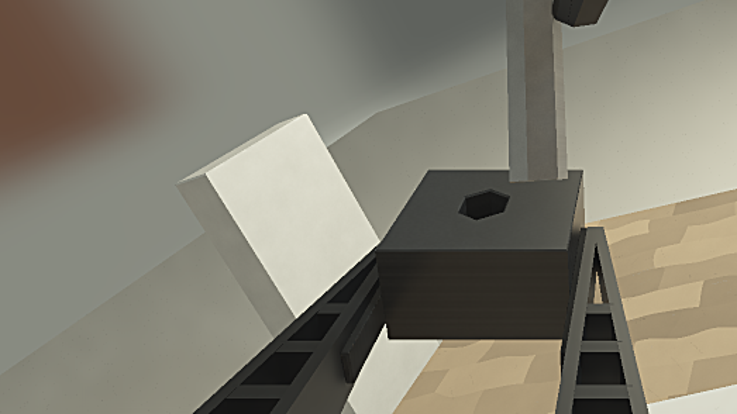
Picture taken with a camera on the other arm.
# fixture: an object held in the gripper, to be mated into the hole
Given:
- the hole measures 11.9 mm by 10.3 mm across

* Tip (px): (539, 180)
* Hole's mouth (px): (483, 203)
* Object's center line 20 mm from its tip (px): (535, 68)
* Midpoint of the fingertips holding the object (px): (533, 3)
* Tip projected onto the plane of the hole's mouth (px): (545, 293)
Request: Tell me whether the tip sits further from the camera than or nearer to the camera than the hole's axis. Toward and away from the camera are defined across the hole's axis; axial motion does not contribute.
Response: Nearer
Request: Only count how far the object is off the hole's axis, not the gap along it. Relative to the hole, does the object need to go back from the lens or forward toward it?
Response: Back from the lens, 33.3 mm.
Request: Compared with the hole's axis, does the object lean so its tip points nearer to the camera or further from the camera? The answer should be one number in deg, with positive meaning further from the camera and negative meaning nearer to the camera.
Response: -30.5
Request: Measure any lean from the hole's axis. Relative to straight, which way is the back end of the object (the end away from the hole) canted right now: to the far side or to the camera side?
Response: Far side
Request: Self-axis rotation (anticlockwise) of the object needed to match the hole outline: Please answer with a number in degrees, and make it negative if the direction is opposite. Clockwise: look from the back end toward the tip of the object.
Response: 10.4
